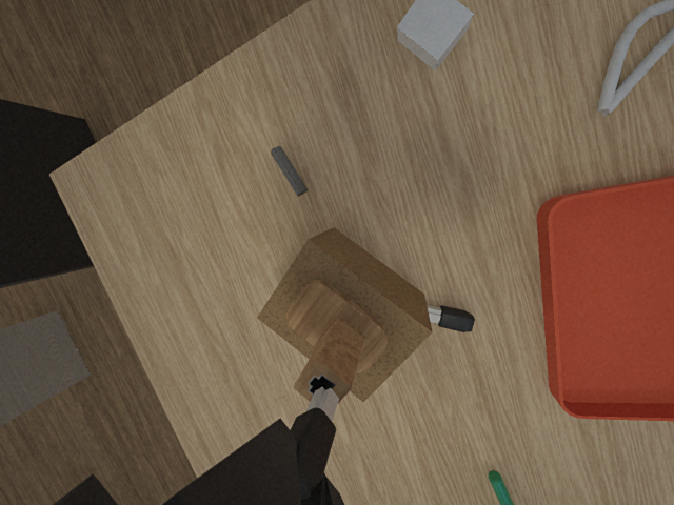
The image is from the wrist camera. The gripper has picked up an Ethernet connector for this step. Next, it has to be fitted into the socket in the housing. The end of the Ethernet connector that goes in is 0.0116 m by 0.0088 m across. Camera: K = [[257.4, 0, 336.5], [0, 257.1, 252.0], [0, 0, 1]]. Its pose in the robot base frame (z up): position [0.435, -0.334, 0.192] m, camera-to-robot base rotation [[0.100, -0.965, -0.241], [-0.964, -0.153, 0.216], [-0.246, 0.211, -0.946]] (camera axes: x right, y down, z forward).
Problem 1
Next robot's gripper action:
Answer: Turn the Ethernet connector 16.4° anticlockwise, as seen from its tail end. Move the Ethernet connector 3.8 mm to the left and 2.2 mm nearer to the camera. Then slide it straight in.

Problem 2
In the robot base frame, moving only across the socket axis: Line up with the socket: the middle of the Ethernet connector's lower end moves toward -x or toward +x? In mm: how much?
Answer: 3.0 mm +x

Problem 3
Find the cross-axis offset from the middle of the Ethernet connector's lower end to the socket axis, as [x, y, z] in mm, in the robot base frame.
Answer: [3.0, 3.2, 0.0]

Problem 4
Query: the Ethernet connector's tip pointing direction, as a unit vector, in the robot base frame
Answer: [0.00, 0.00, -1.00]
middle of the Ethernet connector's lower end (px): (326, 397)
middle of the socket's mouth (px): (321, 387)
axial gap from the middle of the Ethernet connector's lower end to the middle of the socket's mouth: 1.9 mm
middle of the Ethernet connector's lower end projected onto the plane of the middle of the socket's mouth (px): (327, 394)
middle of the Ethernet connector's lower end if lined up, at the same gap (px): (320, 390)
